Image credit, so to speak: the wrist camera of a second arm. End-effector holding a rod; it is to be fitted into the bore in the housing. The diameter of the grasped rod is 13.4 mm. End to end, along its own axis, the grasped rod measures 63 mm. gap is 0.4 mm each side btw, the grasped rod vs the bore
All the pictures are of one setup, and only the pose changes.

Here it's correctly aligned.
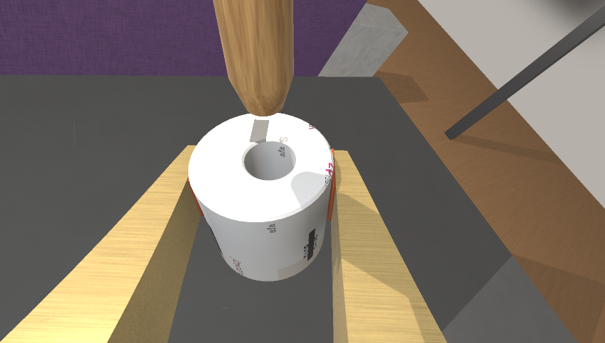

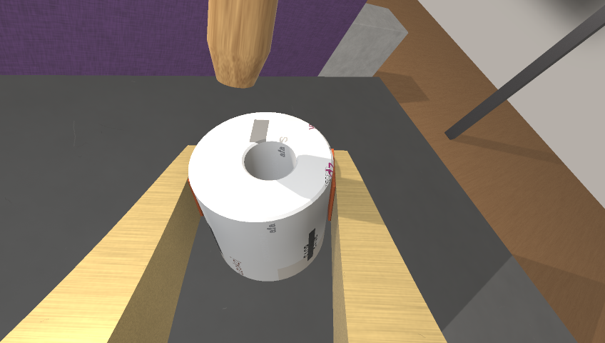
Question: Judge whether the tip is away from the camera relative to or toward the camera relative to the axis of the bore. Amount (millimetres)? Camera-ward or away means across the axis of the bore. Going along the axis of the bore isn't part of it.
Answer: Away, 6.5 mm
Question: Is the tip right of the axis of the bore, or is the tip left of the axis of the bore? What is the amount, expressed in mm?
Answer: Left, 5.6 mm
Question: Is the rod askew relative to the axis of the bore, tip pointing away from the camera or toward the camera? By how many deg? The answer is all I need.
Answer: Toward, 13°
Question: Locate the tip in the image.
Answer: (235, 80)
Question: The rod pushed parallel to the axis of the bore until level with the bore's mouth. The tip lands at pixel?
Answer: (247, 144)

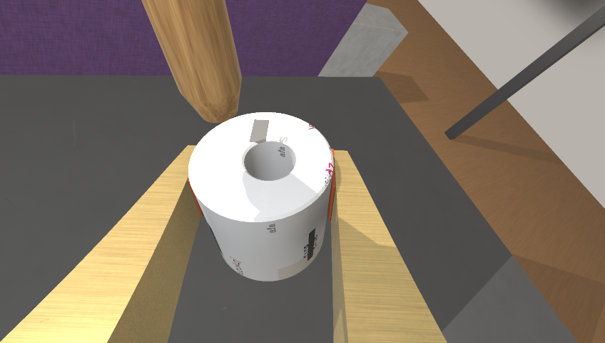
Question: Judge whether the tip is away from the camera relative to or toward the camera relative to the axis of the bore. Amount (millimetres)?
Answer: Away, 3.4 mm
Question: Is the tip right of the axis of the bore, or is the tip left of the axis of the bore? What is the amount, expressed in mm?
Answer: Left, 10.2 mm
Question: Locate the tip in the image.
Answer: (219, 110)
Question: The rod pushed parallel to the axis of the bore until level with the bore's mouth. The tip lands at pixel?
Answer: (230, 155)

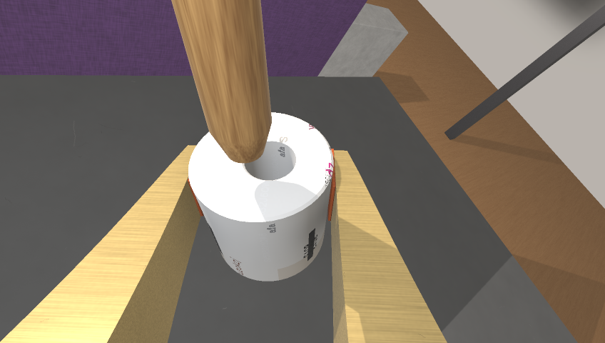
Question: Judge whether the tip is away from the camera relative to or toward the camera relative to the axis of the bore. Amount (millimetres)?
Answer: Toward, 5.8 mm
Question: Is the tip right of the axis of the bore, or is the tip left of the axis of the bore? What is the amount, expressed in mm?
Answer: Left, 5.7 mm
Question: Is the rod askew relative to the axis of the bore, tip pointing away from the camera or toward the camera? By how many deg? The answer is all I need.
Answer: Toward, 4°
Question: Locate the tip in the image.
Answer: (245, 150)
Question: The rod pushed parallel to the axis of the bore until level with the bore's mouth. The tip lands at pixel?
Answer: (250, 178)

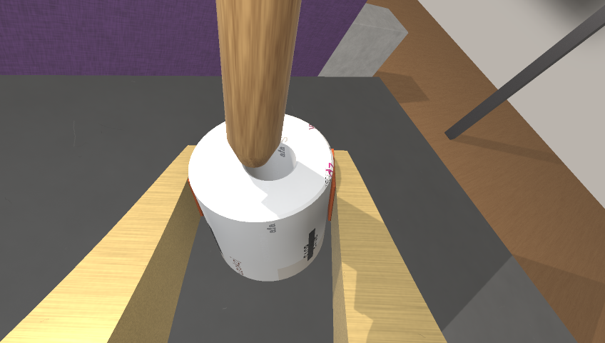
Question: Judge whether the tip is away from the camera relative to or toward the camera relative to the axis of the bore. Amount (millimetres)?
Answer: Away, 1.3 mm
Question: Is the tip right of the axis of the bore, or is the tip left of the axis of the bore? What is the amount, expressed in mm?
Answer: Left, 4.2 mm
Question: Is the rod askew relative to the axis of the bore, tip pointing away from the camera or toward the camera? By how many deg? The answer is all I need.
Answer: Away, 7°
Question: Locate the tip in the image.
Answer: (253, 154)
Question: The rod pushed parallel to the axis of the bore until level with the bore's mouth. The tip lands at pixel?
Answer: (253, 156)

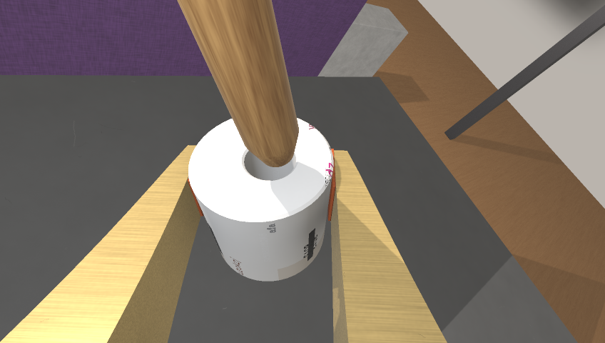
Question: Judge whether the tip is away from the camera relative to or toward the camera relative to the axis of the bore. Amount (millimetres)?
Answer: Toward, 2.3 mm
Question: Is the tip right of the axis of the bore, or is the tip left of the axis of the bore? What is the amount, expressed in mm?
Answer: Right, 2.1 mm
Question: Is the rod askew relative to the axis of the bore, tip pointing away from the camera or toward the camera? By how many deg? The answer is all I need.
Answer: Away, 5°
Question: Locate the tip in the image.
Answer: (277, 153)
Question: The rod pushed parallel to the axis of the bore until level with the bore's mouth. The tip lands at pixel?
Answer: (278, 164)

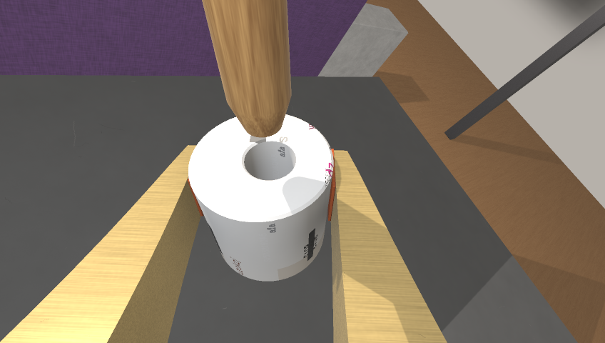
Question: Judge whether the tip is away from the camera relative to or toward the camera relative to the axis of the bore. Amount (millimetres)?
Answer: Toward, 3.2 mm
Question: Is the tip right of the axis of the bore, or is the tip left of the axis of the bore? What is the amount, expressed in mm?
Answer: Left, 0.7 mm
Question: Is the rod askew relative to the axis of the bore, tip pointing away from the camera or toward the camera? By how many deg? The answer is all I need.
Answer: Toward, 1°
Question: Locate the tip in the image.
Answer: (263, 124)
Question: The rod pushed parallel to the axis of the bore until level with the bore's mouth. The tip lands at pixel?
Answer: (268, 167)
